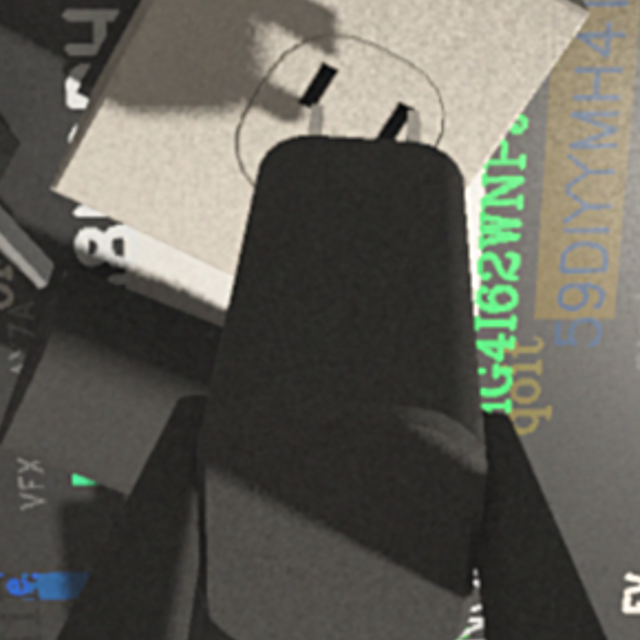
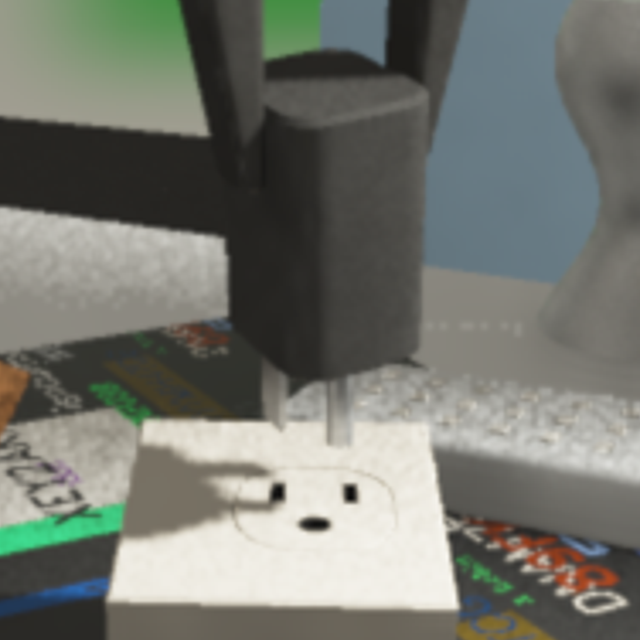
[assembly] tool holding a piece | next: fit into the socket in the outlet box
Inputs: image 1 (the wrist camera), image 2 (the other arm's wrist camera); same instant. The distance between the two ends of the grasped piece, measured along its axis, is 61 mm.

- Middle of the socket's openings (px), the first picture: (338, 133)
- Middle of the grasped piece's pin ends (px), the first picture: (363, 159)
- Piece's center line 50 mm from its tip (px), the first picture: (343, 448)
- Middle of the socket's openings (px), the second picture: (314, 507)
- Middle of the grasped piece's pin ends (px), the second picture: (322, 428)
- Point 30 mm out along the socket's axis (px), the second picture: (318, 347)
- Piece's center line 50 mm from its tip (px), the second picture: (320, 148)
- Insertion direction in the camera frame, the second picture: [0.04, 0.88, 0.47]
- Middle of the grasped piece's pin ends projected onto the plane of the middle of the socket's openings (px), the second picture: (320, 495)
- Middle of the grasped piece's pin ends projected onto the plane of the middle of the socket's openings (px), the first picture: (360, 114)

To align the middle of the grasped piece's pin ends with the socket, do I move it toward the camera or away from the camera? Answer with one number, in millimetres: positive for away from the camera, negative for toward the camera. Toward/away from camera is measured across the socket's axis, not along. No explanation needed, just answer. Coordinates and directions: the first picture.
+3

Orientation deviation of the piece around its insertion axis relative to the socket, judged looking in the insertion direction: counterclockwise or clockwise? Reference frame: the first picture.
counterclockwise

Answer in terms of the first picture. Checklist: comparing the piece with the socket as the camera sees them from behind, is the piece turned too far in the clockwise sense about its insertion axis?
No

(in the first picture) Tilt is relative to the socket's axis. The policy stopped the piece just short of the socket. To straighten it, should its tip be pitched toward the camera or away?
Its tip should be pitched away from the camera.

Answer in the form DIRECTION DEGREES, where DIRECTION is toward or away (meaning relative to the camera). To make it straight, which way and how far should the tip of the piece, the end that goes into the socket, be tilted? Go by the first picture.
away 3

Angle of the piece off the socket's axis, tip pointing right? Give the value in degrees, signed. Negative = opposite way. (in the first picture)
+4

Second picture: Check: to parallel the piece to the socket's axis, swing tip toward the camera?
Yes

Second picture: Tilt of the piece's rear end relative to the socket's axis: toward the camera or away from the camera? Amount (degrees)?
Toward, 5°

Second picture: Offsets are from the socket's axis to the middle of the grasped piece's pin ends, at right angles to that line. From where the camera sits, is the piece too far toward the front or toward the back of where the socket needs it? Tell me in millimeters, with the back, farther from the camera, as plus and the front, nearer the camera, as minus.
+4 mm

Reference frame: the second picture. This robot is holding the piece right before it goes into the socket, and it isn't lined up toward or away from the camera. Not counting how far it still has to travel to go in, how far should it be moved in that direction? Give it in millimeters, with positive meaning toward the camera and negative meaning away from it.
+4 mm
